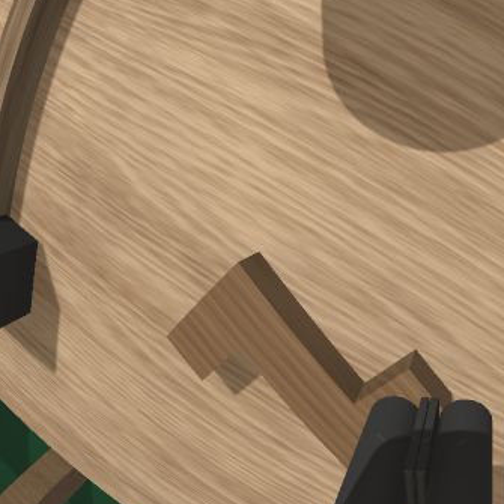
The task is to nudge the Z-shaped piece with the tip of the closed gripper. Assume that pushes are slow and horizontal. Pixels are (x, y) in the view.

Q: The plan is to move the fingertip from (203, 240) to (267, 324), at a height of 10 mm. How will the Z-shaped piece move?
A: It slides along with almost no turn.
